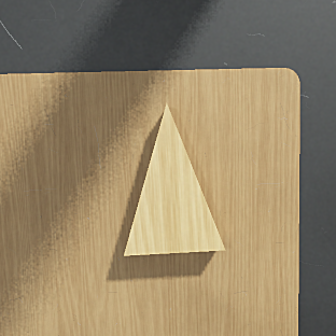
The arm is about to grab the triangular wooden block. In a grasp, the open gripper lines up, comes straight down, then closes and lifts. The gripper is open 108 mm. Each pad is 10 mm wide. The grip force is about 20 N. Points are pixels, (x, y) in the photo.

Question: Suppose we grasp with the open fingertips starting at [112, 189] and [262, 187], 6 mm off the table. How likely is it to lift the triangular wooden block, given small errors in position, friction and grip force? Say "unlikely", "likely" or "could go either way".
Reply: likely
